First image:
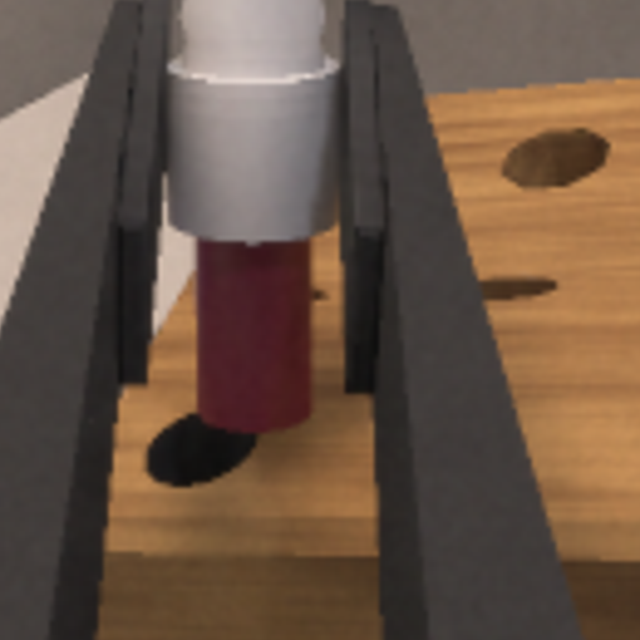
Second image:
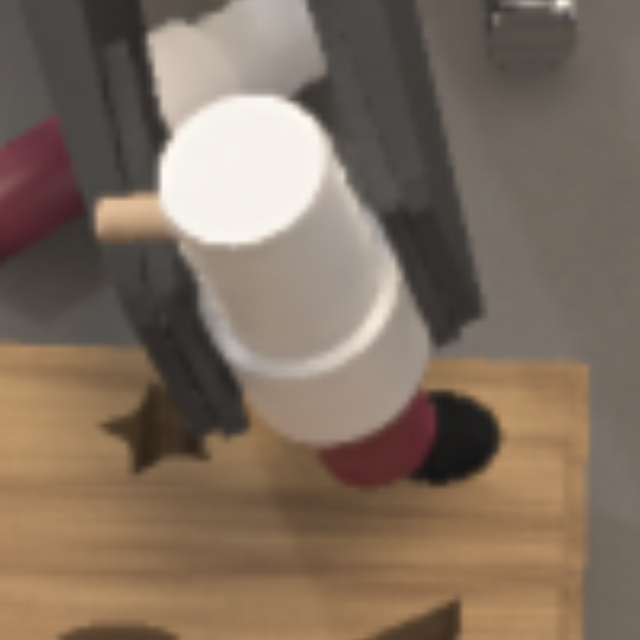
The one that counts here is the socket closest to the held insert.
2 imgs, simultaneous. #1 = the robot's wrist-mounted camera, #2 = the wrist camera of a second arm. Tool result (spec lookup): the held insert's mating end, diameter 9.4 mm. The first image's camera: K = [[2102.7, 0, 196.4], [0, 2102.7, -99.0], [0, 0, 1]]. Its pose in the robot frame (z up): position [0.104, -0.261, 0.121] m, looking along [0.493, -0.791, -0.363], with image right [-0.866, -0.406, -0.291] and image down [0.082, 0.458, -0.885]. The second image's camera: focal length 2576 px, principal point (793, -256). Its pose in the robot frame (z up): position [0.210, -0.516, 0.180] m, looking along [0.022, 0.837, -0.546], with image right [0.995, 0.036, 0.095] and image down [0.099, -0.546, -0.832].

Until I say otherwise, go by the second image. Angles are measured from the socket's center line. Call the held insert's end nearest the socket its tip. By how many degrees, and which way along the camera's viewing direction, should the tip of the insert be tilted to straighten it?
20° toward the camera

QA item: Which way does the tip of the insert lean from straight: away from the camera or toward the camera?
The tip leans 20° away from the camera.

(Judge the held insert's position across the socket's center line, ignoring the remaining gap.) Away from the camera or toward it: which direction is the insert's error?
Toward the camera.

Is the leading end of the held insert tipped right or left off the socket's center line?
right
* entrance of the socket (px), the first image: (200, 446)
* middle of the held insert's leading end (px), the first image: (254, 412)
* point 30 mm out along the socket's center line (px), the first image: (86, 135)
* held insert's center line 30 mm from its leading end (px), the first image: (252, 45)
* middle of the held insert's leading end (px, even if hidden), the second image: (376, 432)
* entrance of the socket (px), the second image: (440, 437)
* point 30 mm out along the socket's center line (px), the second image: (448, 156)
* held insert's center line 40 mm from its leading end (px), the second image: (263, 210)
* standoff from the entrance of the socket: 2.1 mm
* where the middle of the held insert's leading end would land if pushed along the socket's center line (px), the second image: (375, 450)
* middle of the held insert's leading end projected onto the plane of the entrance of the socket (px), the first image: (262, 433)

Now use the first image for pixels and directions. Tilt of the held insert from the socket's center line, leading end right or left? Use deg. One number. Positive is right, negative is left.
-19

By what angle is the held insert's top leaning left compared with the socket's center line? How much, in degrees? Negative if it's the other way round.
-19
